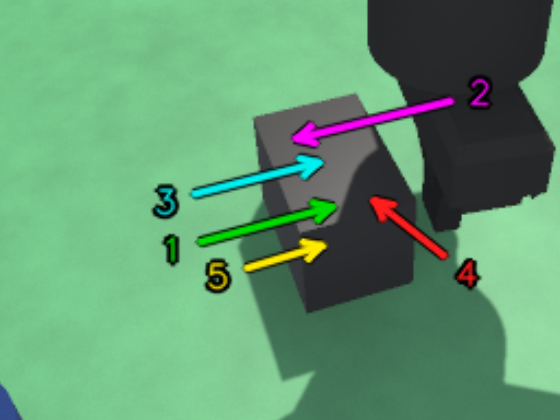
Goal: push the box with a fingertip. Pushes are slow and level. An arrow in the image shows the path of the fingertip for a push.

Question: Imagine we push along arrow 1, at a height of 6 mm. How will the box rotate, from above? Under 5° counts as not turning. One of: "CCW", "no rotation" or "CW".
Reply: CW
